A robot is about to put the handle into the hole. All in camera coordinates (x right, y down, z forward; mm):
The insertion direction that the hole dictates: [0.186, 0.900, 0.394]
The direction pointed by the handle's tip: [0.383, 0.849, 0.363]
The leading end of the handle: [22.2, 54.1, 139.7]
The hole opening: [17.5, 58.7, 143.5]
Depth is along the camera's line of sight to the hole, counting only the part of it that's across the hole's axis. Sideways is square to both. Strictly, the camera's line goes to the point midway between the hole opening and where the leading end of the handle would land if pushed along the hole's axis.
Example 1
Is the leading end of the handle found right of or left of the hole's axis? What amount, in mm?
5.6 mm right

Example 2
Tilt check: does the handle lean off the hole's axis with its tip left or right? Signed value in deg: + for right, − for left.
12

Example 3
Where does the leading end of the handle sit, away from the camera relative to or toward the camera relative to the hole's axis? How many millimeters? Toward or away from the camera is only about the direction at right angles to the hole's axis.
1.6 mm toward

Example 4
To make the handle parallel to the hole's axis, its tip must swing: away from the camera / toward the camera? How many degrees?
1° away
